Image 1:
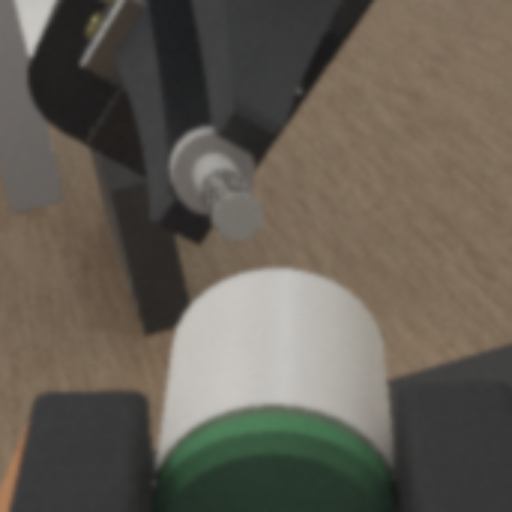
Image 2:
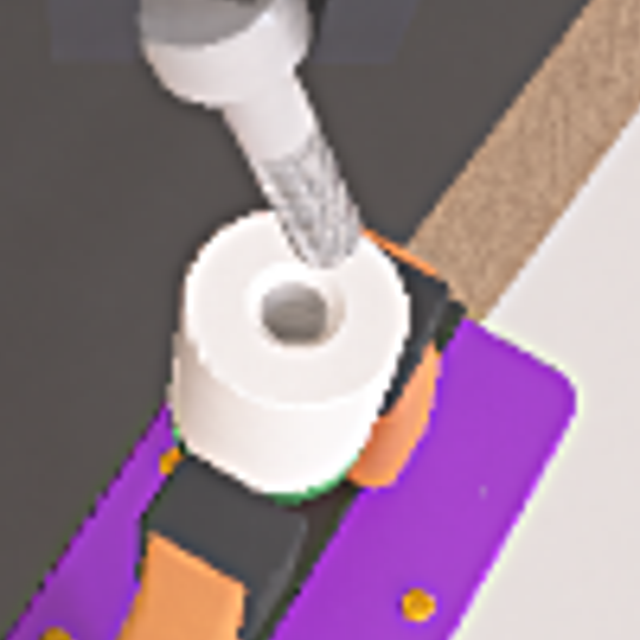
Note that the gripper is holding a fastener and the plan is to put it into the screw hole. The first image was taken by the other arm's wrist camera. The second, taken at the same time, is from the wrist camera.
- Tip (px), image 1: (238, 217)
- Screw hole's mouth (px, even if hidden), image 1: (278, 355)
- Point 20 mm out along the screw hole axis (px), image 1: (280, 247)
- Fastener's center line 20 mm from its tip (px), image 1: (220, 184)
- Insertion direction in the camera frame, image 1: [-0.02, 0.44, -0.90]
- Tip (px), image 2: (328, 239)
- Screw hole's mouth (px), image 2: (295, 305)
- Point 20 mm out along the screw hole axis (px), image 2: (323, 193)
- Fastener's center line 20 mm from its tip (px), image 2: (262, 100)
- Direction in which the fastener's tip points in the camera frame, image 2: [0.36, 0.42, 0.83]
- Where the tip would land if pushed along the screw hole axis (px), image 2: (296, 359)
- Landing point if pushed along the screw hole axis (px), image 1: (229, 333)

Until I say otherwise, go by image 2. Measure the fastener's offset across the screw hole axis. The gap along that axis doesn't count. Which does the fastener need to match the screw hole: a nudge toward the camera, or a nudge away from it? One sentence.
It needs a nudge away from the camera.

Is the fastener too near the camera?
Yes

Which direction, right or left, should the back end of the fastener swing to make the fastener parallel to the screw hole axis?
Right

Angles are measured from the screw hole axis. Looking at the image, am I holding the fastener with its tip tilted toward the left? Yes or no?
No

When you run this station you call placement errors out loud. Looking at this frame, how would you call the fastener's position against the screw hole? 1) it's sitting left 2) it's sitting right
2

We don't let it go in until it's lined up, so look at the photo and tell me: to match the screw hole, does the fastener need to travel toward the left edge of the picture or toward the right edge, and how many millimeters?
Toward the left edge, 1 mm

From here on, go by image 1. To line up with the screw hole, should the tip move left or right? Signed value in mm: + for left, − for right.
-5

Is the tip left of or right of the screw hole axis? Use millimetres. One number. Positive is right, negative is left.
-5
